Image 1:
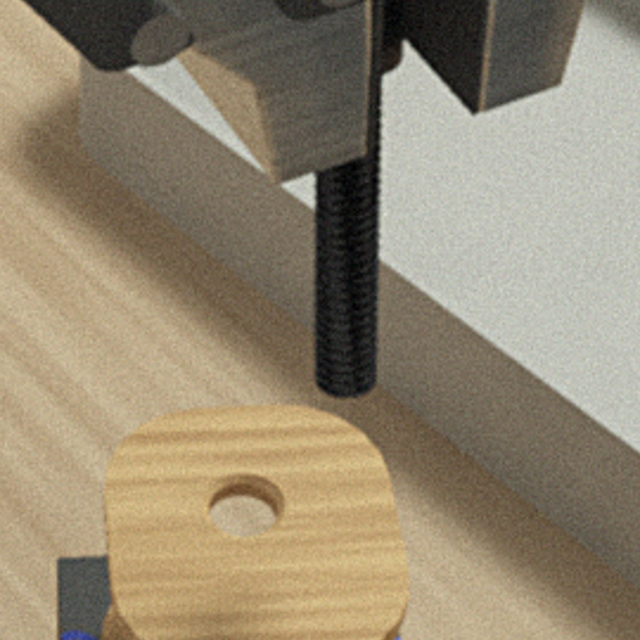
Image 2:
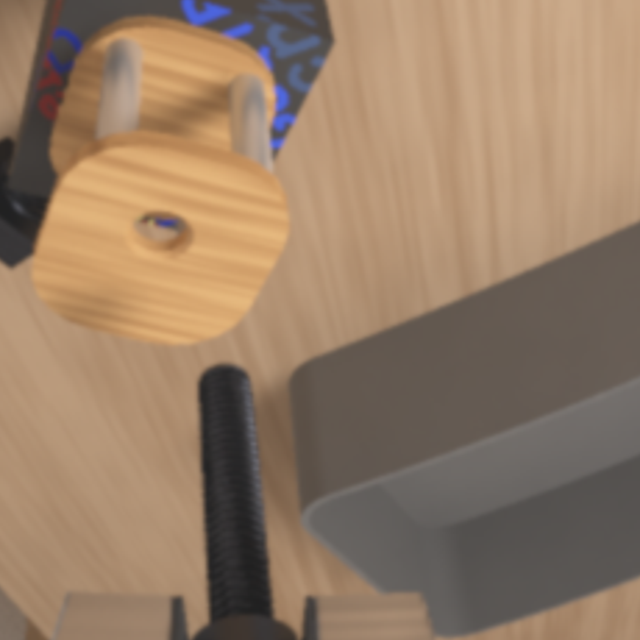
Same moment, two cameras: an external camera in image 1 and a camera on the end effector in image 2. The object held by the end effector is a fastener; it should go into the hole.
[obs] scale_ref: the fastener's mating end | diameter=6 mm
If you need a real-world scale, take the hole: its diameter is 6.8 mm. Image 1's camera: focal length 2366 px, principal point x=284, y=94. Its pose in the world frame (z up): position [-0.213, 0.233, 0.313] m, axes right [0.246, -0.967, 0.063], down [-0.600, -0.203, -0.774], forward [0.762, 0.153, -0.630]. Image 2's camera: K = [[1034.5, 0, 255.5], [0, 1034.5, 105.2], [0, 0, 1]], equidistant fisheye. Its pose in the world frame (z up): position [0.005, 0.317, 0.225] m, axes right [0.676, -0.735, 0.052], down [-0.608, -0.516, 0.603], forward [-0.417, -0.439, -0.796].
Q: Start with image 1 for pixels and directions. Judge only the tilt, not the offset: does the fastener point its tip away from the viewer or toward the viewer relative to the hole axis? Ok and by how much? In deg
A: toward, 9 degrees
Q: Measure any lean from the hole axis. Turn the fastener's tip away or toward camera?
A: away
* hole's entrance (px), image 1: x=243, y=504
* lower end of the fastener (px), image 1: x=345, y=381
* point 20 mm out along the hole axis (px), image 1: x=254, y=359
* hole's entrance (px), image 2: x=159, y=235
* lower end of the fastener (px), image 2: x=224, y=381
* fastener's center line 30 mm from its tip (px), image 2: x=240, y=604
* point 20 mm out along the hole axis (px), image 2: x=156, y=367
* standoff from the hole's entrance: 1.85 cm
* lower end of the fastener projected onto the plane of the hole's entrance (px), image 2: x=219, y=261
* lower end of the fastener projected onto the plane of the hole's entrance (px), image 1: x=330, y=514
